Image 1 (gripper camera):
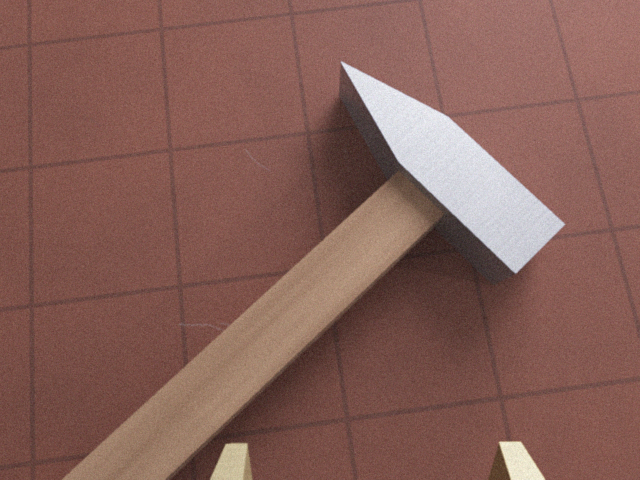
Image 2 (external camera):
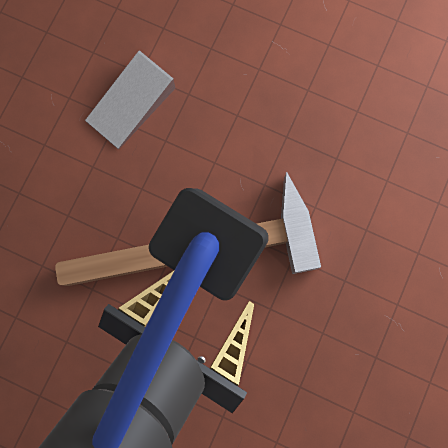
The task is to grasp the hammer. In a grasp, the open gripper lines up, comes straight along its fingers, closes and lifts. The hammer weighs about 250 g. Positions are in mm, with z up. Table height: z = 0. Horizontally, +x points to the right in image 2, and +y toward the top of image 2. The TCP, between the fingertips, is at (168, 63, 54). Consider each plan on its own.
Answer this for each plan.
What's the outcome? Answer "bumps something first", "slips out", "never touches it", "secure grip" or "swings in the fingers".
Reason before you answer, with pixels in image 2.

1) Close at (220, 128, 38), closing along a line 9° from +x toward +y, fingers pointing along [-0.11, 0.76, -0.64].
Open fingertips: (252, 211) and (315, 202)
Their height above the table: 38 mm
Way in: clear.
Between the pads: nothing. They close 15 mm to the side of it.
Answer: never touches it

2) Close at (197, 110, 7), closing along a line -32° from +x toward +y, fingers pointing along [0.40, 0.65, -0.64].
Open fingertips: (227, 219) and (278, 250)
Their height above the table: 7 mm
Way in: a finger hits the hammer at (213, 240).
Answer: bumps something first

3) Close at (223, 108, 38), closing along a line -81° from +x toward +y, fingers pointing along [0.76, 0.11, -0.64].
Open fingertips: (283, 201) and (294, 263)
Their height above the table: 38 mm
Way in: clear.
Between the pads: nothing. They close 18 mm short of it.
Answer: never touches it

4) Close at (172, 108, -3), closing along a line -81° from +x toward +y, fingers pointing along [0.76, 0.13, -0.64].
Open fingertips: (217, 210) and (227, 267)
Their height above the table: -3 mm
Way in: a finger hits the table at (209, 269).
Answer: bumps something first
